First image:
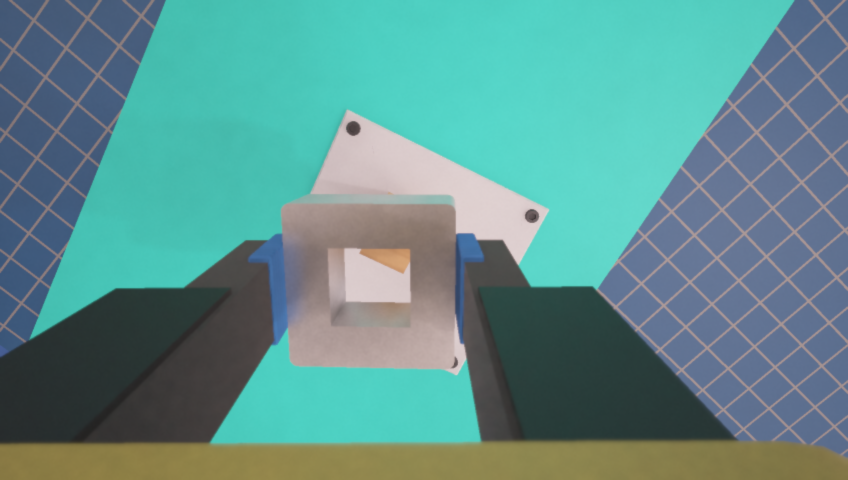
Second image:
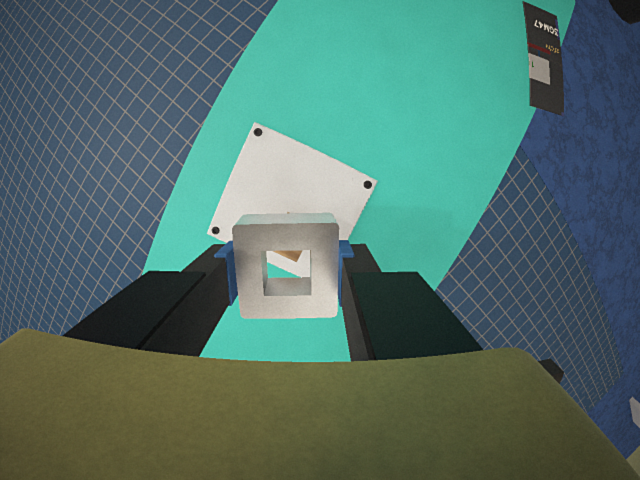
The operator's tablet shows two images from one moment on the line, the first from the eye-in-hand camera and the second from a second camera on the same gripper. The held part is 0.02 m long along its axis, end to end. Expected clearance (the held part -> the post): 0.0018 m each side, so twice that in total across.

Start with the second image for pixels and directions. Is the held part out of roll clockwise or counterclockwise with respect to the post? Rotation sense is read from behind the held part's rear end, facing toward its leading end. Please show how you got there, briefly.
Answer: Across its leading end, its midline runs from x=243, y=258 to x=333, y=256
Matched to the post, that would run from x=246, y=239 to x=328, y=275
So it's rolled about 26° counterclockwise
So: Counterclockwise

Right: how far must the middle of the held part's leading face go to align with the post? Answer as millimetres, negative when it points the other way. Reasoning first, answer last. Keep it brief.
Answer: Leading end at x=288, y=257, post at x=289, y=243
Gap along the axis ≈ 27.9 mm
Pushed straight on, it lands at x=292, y=242
Its miss has a component of 2.3 px right
Scale that way ≈ 1.78 px/mm
Offset = 2.3 / 1.78 = 1.3 mm
So: -1.3

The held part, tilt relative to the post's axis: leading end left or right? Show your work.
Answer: Leading end at x=288, y=257
10 mm back along its center line: x=287, y=265
If it were straight, that would be at x=286, y=264
The difference has a component of 1.2 px right
At about 2.25 px/mm, that's 1.2 / 2.25 = 0.5 mm
Its rear end leans asin(0.5 / 10) = 3° that way, so its leading end points left
So: Left

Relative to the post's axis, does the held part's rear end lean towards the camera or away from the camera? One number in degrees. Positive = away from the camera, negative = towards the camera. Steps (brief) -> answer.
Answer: Leading end at x=288, y=257
10 mm back along its center line: x=287, y=265
If it were straight, that would be at x=286, y=264
The difference has a component of 0.6 px away from the camera
At about 2.12 px/mm, that's 0.6 / 2.12 = 0.3 mm
Its rear end leans asin(0.3 / 10) = 2° that way, so its leading end points towards the camera
So: 2

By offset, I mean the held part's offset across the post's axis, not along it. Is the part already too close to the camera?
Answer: Yes

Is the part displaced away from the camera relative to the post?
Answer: No

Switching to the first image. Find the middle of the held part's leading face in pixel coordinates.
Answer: x=380, y=268

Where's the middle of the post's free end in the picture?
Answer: x=391, y=242

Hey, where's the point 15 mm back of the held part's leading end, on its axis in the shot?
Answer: x=372, y=283

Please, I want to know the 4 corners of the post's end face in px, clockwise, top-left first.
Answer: x=379, y=210, x=424, y=231, x=403, y=274, x=359, y=253

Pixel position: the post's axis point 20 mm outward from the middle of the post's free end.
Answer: x=387, y=259

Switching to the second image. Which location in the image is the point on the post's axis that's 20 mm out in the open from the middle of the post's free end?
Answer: x=286, y=253

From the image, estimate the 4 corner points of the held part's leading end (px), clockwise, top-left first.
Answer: x=240, y=214, x=334, y=212, x=332, y=296, x=247, y=298

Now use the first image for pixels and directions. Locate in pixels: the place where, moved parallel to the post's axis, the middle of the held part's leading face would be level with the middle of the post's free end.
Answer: x=387, y=243

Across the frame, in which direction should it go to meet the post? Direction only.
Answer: right

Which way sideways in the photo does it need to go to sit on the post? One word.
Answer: right

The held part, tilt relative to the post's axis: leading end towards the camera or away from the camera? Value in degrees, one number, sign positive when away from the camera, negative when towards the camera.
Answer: 2
